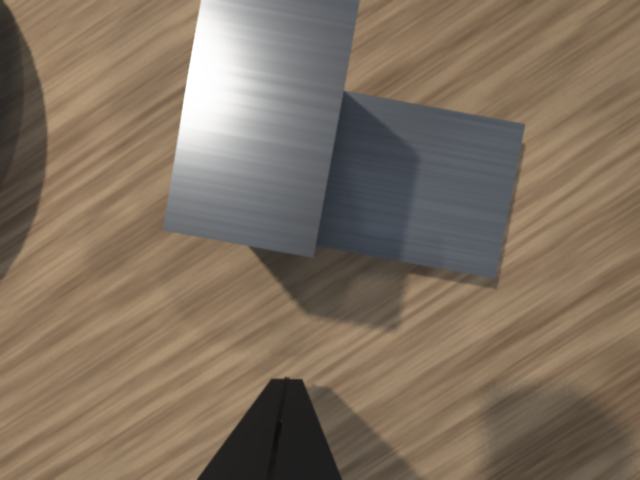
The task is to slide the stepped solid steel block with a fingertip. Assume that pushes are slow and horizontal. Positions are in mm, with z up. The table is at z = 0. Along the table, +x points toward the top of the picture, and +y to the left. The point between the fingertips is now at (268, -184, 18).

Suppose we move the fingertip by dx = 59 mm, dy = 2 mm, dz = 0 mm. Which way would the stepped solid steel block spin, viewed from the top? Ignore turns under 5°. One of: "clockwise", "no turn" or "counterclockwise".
clockwise
